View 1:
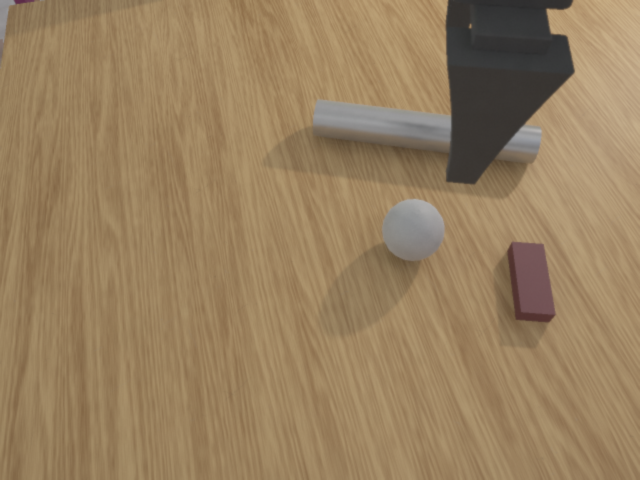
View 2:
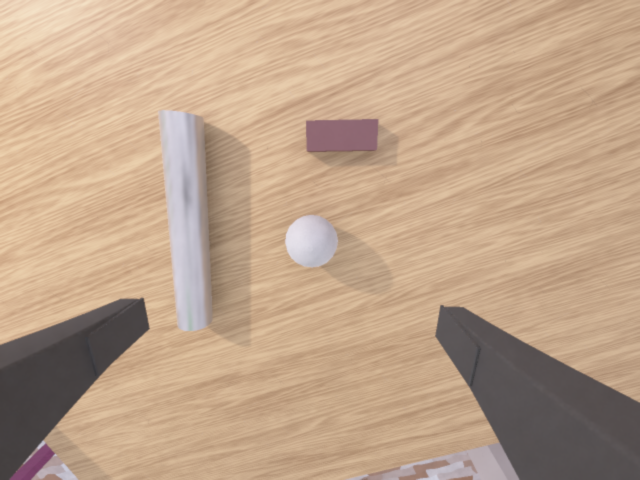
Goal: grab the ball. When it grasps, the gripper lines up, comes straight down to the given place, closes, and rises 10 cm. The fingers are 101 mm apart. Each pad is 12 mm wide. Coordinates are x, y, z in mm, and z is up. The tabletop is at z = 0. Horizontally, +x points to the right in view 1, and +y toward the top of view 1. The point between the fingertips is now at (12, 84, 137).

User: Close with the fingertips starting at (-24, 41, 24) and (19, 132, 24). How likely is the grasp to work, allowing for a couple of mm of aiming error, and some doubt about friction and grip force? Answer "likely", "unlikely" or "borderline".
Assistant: likely
